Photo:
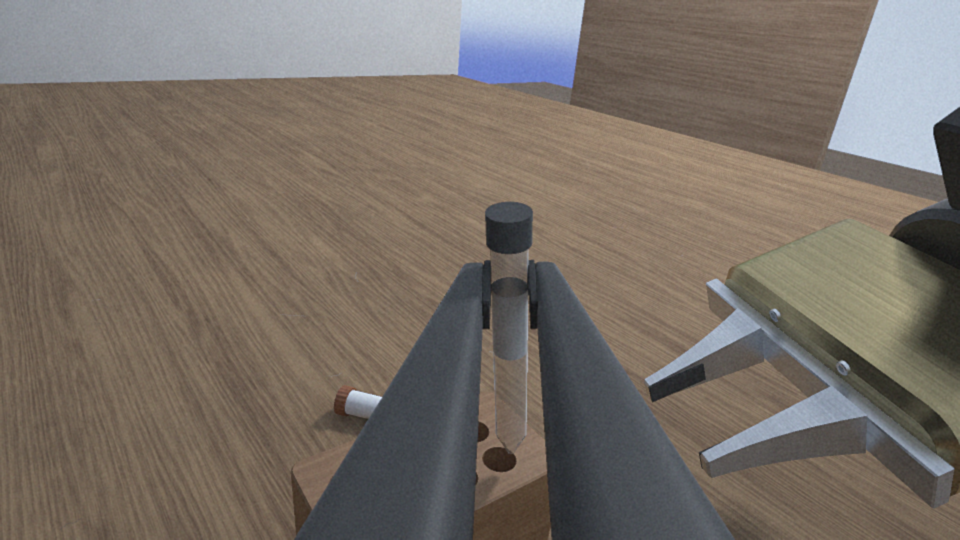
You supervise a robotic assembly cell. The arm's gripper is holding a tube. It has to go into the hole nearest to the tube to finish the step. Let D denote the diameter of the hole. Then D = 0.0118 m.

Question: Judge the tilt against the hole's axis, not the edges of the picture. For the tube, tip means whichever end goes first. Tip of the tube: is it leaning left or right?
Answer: Right.
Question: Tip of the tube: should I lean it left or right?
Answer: Left.
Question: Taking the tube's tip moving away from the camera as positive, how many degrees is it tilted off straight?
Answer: 6.6°
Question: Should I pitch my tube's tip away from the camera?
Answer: No.
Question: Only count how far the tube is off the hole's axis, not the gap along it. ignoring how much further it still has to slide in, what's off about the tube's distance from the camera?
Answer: it's too close
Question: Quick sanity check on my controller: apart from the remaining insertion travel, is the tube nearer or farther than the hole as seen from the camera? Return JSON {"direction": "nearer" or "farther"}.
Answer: {"direction": "nearer"}
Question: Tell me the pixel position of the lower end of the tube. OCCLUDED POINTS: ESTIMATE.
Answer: [511, 451]
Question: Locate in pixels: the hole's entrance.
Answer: [499, 459]
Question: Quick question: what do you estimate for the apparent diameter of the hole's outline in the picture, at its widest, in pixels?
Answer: 35 px
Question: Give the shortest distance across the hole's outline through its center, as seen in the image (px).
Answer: 25 px
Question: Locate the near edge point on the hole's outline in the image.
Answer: [497, 472]
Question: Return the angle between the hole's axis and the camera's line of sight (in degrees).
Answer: 46.4 degrees
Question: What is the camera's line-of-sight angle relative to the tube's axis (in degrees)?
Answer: 41.0 degrees
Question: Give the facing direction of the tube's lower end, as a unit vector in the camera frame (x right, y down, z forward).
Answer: [0.04, 0.85, 0.52]
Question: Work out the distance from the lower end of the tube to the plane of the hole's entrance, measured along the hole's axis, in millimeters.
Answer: 6.6 mm
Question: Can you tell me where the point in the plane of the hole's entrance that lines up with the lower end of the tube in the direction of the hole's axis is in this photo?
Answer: [509, 465]
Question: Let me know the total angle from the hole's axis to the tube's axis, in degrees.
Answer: 8.7 degrees
